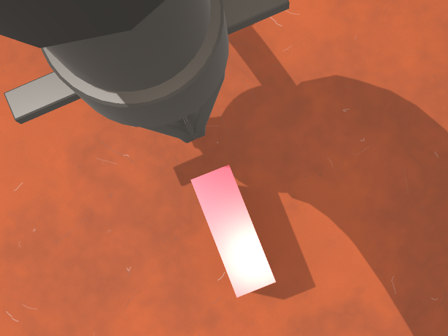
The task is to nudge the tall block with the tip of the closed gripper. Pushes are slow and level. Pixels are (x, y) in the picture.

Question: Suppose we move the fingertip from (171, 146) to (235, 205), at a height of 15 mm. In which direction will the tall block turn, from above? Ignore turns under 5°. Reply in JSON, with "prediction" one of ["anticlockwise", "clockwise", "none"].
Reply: {"prediction": "clockwise"}
